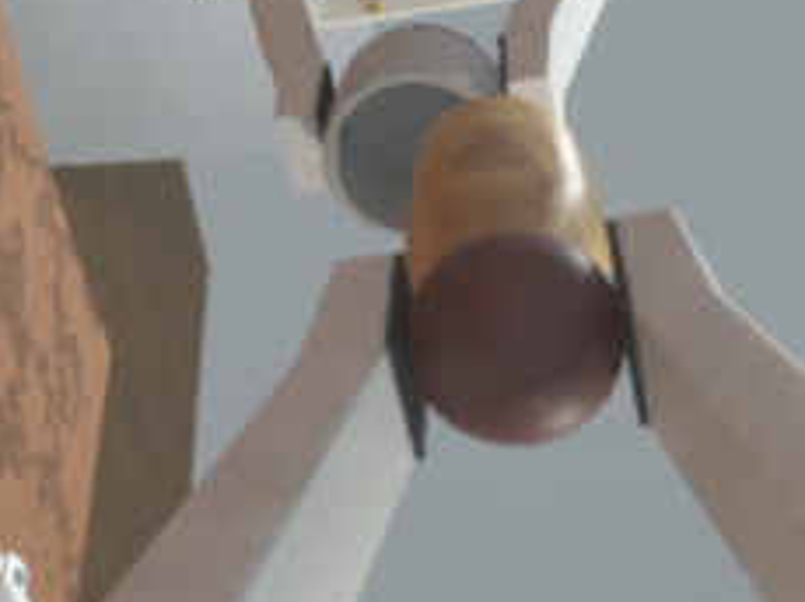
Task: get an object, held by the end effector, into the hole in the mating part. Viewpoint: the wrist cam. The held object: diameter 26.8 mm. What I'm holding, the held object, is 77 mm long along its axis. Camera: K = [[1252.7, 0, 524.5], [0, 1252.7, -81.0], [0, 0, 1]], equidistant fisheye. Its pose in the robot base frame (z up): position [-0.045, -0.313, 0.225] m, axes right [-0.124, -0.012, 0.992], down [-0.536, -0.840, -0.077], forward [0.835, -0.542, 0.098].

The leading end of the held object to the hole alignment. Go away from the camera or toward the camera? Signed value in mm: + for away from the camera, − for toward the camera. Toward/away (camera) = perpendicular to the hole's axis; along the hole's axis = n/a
2.5
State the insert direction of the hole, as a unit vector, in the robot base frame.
[0.94, -0.33, 0.08]
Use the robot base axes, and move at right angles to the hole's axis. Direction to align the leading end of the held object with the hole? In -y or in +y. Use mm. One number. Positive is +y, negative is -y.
-1.3
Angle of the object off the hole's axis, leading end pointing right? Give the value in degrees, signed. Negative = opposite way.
0
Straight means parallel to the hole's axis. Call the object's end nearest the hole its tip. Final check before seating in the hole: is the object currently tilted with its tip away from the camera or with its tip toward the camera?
It is tilted with its tip 9° away from the camera.
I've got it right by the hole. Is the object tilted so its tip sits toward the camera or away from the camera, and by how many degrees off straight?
Tip away from the camera, 9°
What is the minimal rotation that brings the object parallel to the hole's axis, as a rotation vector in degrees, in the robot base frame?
[-1, -1, 9]
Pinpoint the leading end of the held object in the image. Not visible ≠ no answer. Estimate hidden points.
(499, 175)
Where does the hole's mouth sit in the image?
(415, 159)
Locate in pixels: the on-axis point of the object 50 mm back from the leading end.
(510, 289)
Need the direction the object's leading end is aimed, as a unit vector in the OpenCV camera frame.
[-0.05, -0.07, 1.00]
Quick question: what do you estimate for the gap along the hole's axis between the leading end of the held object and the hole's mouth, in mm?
10.2 mm
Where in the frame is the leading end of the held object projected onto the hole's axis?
(412, 186)
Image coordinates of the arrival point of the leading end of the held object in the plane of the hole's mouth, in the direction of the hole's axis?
(498, 149)
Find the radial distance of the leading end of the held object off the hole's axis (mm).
13.8 mm
